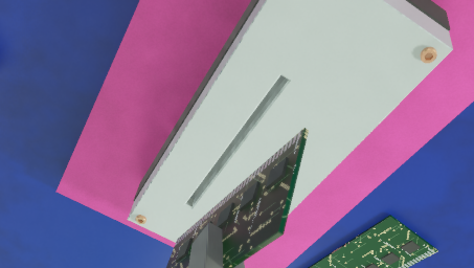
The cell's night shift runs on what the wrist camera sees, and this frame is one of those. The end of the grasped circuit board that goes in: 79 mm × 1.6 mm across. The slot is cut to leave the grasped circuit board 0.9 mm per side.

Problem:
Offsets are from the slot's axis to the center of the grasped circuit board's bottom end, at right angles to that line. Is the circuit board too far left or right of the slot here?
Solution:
right

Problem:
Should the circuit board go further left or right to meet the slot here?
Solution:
left

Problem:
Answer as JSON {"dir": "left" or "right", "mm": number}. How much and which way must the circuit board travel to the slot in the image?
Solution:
{"dir": "left", "mm": 4.2}

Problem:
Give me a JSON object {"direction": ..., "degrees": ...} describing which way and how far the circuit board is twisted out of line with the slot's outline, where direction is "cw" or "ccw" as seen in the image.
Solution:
{"direction": "cw", "degrees": 5}

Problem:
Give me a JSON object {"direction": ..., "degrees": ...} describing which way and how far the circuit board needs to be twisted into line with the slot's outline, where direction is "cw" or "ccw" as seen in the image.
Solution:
{"direction": "ccw", "degrees": 5}

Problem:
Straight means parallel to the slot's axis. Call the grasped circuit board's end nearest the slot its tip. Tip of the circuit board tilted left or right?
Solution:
Right

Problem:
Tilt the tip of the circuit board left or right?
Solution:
Left

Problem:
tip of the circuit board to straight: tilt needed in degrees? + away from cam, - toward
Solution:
+6°

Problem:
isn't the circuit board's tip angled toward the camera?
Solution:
yes

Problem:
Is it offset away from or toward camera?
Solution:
Toward

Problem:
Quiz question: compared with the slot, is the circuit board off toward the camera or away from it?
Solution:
Toward it
